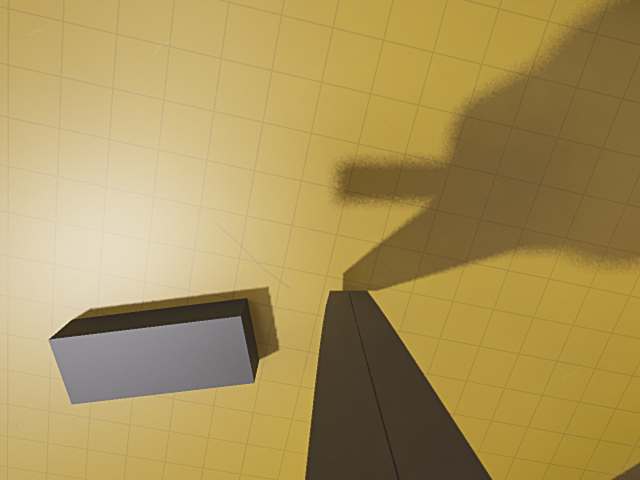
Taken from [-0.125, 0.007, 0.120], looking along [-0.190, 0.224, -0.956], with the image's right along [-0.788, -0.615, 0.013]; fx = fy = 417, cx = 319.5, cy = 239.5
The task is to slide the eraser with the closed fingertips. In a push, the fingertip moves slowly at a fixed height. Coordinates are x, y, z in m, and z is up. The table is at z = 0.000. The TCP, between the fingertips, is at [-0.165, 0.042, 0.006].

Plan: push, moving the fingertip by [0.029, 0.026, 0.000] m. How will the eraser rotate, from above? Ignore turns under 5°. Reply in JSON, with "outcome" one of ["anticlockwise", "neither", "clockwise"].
{"outcome": "anticlockwise"}
